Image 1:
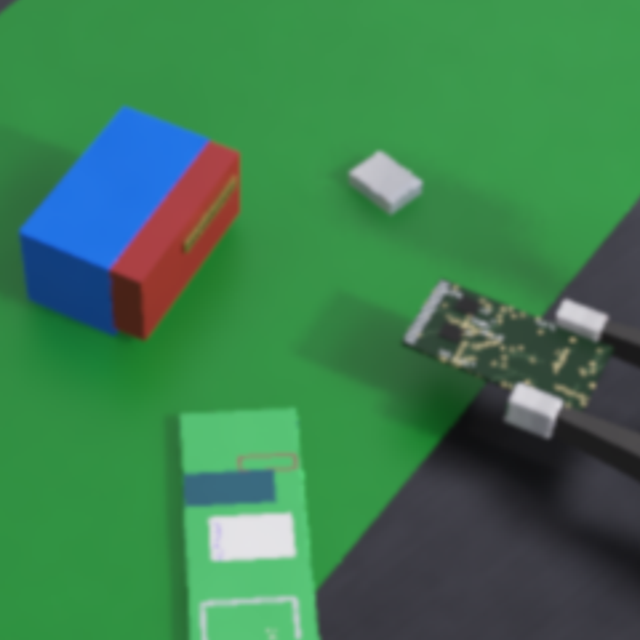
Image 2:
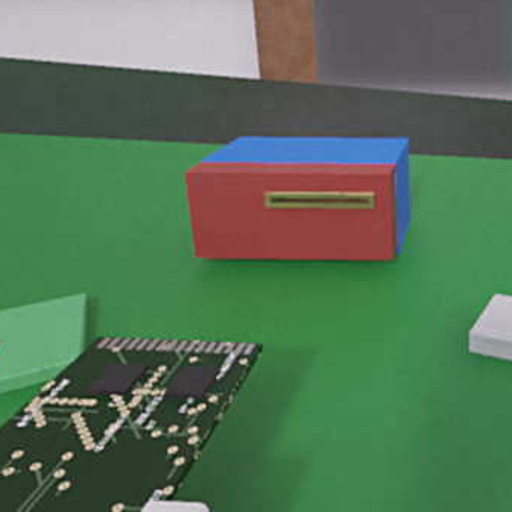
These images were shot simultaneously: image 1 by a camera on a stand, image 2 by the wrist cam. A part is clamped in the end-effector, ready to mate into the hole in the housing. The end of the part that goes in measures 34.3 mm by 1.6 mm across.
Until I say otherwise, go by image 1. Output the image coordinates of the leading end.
(421, 310)
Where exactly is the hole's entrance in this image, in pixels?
(211, 214)
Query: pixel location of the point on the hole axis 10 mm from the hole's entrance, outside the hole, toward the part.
(235, 224)
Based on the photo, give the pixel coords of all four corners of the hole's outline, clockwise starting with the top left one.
(234, 182), (234, 186), (188, 247), (188, 243)
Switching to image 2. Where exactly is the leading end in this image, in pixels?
(181, 342)
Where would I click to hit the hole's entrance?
(319, 200)
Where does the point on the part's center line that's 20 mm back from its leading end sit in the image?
(126, 408)
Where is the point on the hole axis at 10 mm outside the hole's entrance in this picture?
(311, 211)
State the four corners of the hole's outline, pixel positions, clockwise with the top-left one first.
(269, 197), (368, 198), (368, 204), (270, 203)
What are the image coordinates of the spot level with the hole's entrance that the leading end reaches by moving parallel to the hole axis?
(304, 200)
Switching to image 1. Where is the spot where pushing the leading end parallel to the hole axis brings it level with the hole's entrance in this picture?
(204, 224)
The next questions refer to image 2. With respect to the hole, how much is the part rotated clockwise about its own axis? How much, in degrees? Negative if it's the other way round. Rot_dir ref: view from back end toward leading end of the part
2
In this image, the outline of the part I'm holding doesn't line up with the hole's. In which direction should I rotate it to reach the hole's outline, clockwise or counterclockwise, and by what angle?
Counterclockwise, 2°.
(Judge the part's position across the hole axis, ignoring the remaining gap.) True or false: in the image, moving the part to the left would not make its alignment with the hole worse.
False
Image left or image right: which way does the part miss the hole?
Image left
